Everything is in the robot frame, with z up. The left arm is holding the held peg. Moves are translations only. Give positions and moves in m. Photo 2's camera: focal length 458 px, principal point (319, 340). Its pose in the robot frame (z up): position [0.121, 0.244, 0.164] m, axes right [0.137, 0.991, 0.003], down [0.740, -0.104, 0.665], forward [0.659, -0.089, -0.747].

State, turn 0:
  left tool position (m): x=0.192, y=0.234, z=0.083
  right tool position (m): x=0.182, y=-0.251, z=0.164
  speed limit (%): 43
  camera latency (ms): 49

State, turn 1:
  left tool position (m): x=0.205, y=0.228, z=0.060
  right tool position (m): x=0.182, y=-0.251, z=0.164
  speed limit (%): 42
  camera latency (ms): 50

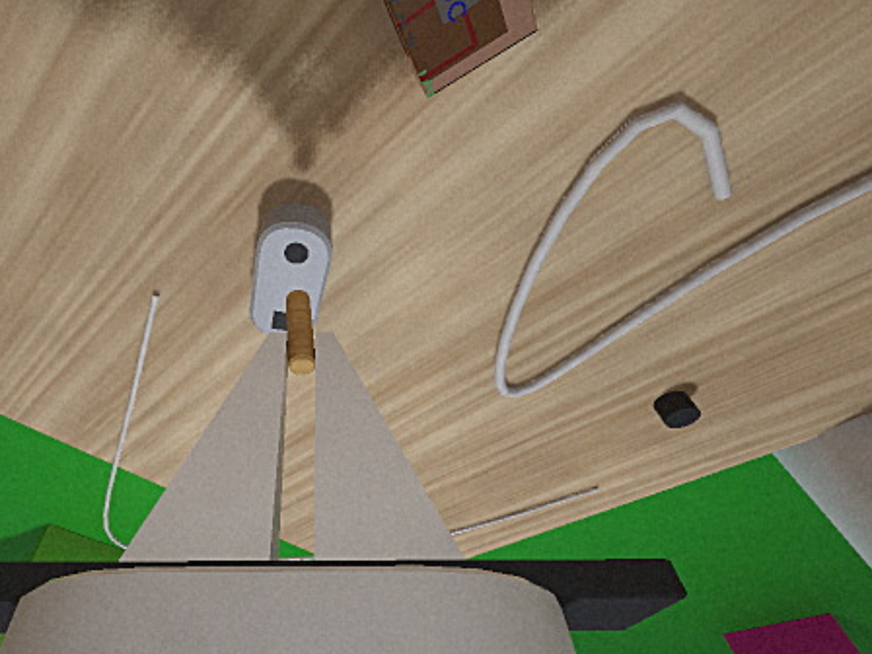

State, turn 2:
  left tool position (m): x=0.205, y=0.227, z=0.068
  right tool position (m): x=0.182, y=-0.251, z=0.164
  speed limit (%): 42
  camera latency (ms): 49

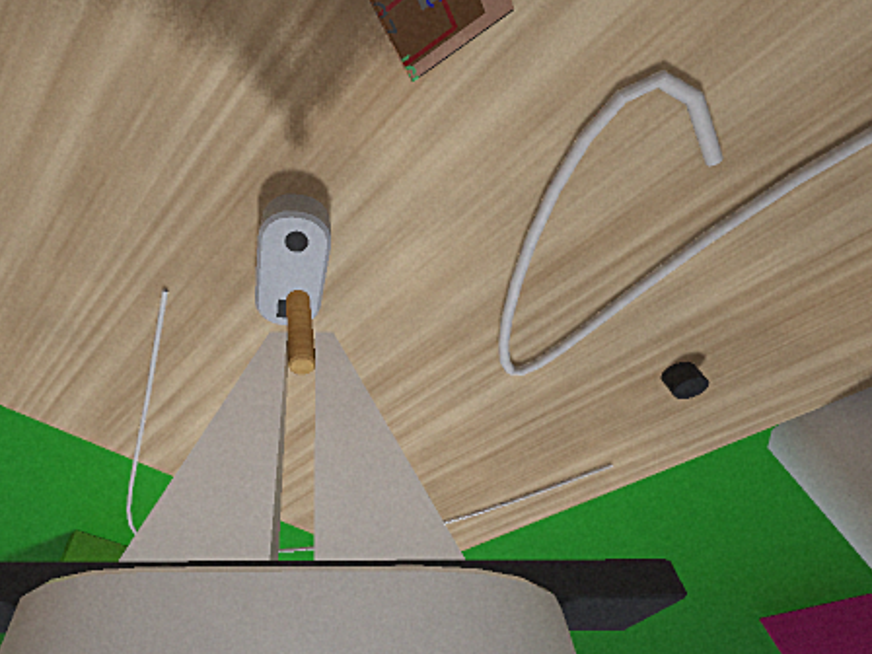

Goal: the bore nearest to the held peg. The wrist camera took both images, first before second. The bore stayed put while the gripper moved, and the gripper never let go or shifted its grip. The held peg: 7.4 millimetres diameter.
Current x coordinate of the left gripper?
0.205
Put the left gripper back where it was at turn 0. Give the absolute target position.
x=0.192, y=0.234, z=0.083
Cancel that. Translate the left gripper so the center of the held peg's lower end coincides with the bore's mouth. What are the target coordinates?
x=0.204, y=0.226, z=0.035
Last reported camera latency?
49 ms
